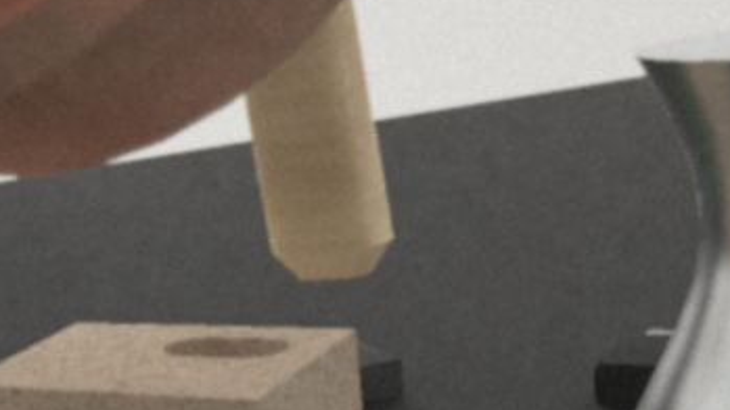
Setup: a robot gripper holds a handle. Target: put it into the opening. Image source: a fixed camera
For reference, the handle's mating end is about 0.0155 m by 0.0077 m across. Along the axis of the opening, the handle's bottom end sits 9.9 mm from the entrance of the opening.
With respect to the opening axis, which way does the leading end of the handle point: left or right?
Right

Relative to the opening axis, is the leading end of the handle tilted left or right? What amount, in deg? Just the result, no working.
5 degrees right

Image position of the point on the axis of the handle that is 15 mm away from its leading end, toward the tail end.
x=316, y=161

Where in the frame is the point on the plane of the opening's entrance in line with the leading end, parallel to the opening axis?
x=342, y=347

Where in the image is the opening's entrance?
x=226, y=347

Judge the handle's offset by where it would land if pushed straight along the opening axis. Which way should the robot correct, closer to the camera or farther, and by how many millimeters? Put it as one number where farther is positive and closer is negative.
+5 mm

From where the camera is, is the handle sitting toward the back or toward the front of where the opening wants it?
front

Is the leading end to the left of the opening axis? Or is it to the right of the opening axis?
Right

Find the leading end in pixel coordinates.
x=336, y=274

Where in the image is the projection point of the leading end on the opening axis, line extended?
x=219, y=276
